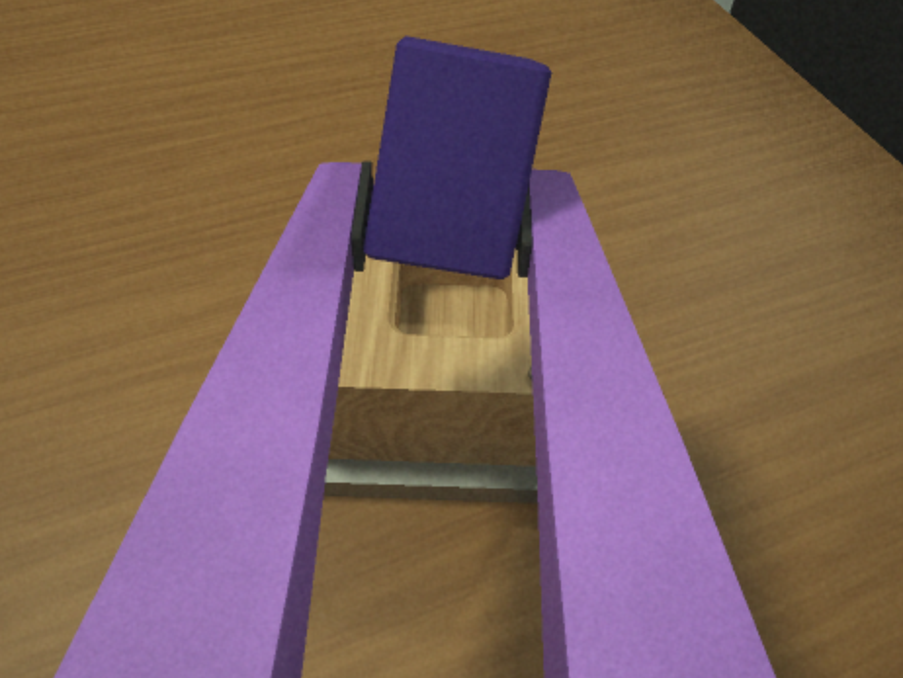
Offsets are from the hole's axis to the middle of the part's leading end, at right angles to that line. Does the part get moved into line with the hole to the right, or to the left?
right
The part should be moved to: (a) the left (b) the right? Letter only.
b
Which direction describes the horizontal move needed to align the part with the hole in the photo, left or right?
Right
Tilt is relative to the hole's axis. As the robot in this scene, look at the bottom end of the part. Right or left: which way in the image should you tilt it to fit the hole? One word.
right
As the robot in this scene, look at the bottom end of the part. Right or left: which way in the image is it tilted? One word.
left
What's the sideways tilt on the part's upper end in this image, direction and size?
Right, 8°
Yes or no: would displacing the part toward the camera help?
No
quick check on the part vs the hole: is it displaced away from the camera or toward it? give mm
toward the camera, 34.9 mm
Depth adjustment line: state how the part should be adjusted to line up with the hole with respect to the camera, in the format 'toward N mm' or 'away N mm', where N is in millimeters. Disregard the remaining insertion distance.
away 34.9 mm
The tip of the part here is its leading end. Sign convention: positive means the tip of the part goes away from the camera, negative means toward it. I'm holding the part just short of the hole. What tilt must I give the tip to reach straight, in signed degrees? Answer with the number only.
32
